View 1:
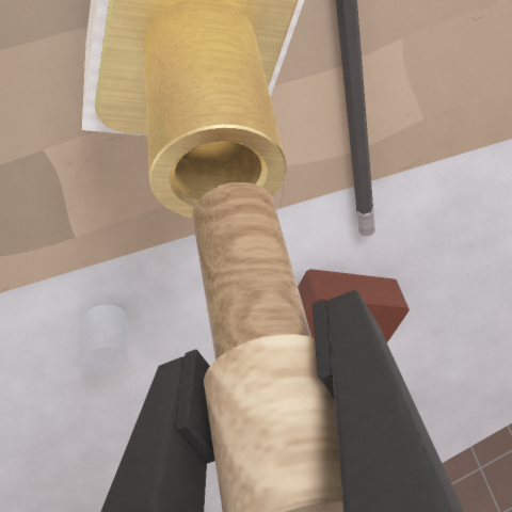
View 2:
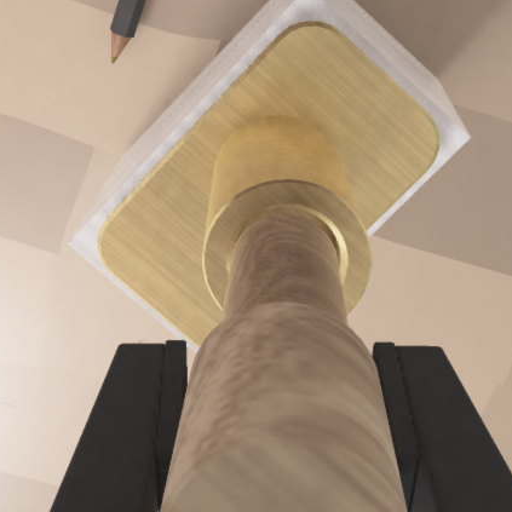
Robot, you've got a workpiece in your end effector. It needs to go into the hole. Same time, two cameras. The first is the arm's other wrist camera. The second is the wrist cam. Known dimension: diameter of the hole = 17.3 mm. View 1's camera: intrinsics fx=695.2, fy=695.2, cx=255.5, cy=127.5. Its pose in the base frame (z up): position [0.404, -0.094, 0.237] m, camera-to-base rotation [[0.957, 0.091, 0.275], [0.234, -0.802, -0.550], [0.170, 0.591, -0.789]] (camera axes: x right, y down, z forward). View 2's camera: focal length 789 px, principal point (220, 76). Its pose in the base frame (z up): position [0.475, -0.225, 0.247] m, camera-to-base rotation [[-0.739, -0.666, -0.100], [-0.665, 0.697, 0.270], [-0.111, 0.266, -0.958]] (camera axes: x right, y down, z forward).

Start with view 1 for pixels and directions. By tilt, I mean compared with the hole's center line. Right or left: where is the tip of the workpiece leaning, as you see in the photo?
left

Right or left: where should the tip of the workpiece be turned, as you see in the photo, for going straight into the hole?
right

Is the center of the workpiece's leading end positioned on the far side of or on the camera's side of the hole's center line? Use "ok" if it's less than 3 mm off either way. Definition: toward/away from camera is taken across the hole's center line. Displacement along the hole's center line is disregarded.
ok

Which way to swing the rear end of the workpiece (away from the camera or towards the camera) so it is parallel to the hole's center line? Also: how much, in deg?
0°

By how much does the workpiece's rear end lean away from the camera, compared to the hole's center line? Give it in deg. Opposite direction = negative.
0
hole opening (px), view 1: (218, 176)
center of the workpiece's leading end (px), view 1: (231, 203)
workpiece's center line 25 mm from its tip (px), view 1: (256, 314)
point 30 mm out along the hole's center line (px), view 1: (237, 309)
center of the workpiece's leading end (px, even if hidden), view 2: (284, 259)
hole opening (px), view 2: (286, 261)
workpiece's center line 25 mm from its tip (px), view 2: (284, 342)
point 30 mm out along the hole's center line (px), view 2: (298, 364)
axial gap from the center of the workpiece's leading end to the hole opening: 5.4 mm
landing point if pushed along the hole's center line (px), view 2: (282, 245)
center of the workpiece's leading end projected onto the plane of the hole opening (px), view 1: (228, 183)

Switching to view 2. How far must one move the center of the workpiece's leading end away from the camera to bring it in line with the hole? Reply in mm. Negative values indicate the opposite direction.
2.8
